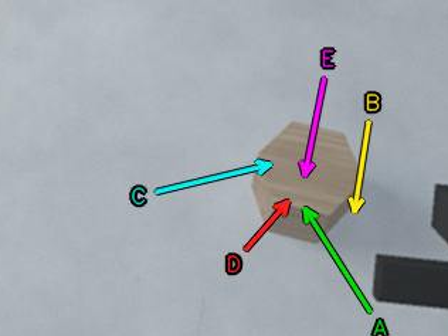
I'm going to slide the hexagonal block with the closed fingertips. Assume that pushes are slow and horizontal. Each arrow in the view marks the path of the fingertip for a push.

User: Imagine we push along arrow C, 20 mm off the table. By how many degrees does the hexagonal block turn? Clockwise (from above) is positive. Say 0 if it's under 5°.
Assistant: 18
